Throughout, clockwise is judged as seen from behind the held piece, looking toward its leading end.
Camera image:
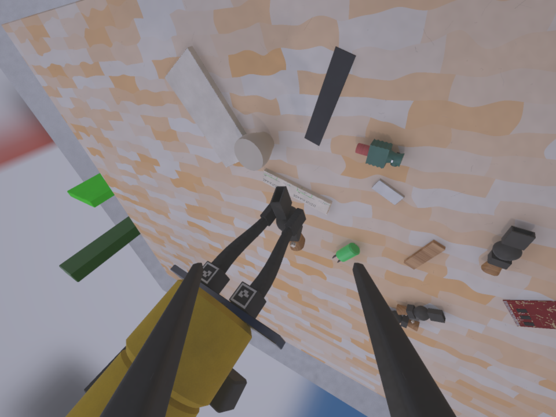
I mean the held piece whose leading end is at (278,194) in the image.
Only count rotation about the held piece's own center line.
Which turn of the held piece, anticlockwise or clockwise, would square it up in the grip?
anticlockwise
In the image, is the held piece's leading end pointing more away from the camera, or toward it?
toward
